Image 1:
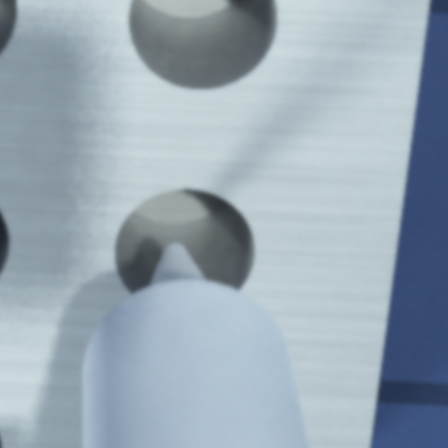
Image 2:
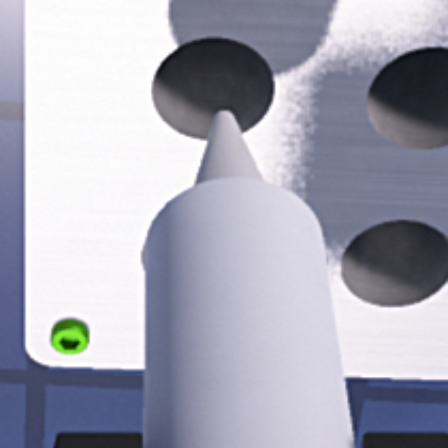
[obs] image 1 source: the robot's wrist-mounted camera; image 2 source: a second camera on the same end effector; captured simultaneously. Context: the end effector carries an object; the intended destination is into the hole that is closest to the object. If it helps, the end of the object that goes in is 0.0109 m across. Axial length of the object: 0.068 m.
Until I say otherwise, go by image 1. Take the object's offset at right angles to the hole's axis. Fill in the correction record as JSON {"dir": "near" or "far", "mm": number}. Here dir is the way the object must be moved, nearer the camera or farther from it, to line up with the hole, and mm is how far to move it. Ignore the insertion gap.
{"dir": "far", "mm": 2}
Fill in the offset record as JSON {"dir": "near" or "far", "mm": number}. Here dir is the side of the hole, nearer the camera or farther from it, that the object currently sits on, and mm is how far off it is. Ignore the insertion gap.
{"dir": "near", "mm": 2}
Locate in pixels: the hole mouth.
[184, 252]
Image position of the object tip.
[174, 253]
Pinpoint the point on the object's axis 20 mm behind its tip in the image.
[185, 360]
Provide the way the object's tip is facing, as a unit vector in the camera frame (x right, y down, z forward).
[0.00, -0.40, 0.92]
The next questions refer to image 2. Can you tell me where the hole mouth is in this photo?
[212, 90]
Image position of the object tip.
[224, 118]
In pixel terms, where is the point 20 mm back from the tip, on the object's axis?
[232, 236]
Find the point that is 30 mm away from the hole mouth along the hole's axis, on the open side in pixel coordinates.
[224, 270]
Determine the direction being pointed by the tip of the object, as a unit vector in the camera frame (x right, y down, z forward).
[0.00, -0.56, 0.83]
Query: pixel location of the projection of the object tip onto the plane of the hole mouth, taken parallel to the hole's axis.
[222, 102]
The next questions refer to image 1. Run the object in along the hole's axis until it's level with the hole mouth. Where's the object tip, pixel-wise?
[173, 238]
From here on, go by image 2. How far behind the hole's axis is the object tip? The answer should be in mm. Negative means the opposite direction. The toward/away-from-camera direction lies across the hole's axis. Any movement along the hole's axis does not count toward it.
2
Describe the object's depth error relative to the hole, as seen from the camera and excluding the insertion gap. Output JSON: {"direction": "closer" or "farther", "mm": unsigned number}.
{"direction": "farther", "mm": 2}
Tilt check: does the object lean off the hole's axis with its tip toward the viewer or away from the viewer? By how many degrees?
0.0°
